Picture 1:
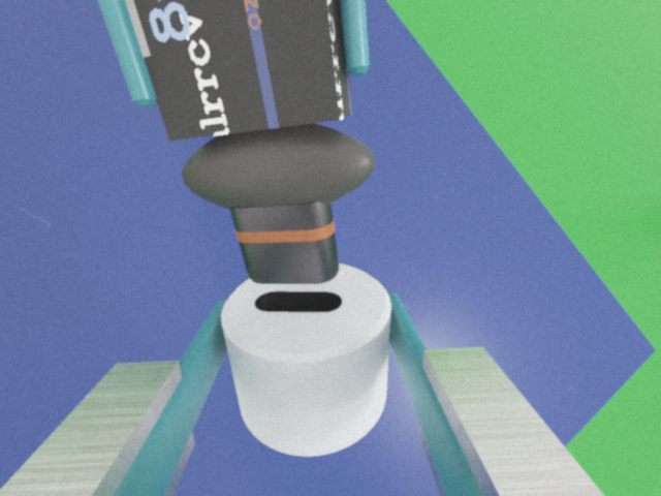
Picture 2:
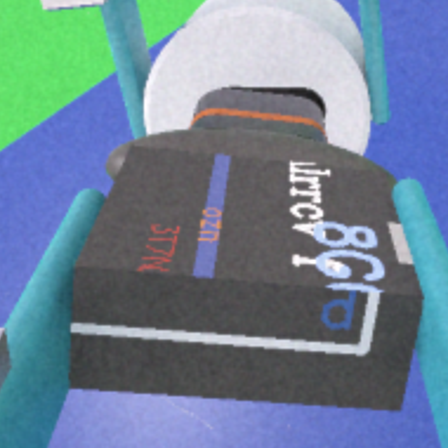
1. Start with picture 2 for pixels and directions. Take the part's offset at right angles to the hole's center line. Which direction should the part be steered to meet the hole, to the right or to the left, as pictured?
It should be steered to the right.
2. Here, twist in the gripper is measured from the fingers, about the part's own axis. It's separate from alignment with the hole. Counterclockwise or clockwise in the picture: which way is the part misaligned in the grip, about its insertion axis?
clockwise
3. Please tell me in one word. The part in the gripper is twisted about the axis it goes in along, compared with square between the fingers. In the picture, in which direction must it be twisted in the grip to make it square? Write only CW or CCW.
CCW
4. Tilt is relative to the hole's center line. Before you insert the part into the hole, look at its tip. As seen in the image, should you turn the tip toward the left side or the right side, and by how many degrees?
The right side, 5 degrees
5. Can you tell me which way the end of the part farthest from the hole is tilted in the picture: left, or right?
Right
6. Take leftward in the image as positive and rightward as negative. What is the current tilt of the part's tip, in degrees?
5°
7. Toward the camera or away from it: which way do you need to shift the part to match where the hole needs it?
Away
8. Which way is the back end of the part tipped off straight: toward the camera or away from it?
The back end is tipped toward the camera.
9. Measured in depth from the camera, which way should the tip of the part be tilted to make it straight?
Toward the camera
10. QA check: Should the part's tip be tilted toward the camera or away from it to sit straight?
The tip should be tilted 2° toward the camera.
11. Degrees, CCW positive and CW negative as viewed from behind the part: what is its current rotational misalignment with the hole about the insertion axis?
-8°
